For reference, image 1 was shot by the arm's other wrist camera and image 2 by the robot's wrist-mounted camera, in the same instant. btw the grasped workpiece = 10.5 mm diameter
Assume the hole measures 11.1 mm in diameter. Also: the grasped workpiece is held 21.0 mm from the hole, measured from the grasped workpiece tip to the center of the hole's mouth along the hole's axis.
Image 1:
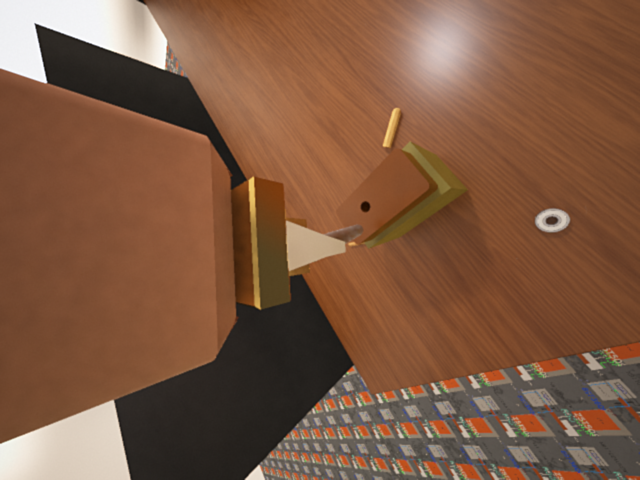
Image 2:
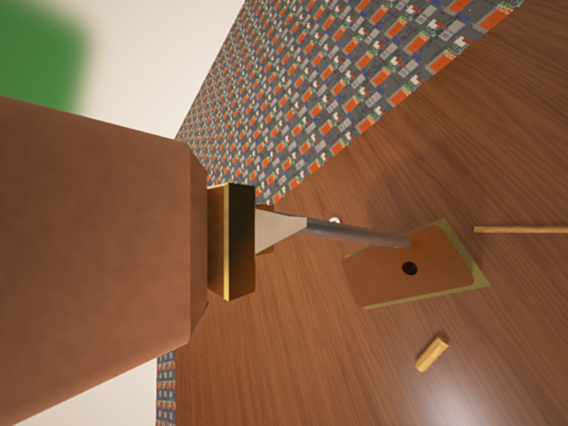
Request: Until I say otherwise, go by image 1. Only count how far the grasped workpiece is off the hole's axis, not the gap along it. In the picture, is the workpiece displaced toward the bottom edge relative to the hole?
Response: Yes
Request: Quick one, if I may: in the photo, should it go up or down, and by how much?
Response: Up, 20.8 mm
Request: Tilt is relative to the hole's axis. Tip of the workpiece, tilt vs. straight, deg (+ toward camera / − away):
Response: -22°
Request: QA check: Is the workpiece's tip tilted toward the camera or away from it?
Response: The tip is tilted 22° away from the camera.
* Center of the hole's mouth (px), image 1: (365, 206)
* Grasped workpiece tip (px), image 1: (357, 230)
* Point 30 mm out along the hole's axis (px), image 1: (347, 208)
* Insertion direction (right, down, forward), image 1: [0.67, -0.15, 0.73]
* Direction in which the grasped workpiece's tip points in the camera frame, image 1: [0.35, -0.13, 0.93]
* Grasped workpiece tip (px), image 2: (404, 241)
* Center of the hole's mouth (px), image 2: (409, 268)
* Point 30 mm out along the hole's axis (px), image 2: (400, 270)
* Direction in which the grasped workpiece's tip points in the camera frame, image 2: [0.90, 0.16, 0.41]
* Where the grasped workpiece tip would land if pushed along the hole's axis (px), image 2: (409, 242)
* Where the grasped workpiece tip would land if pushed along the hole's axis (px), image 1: (369, 227)
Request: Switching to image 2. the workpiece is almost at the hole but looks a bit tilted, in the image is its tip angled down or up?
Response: its tip is angled down.
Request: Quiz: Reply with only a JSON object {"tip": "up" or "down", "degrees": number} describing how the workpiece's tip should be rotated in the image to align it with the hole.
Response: {"tip": "up", "degrees": 4}
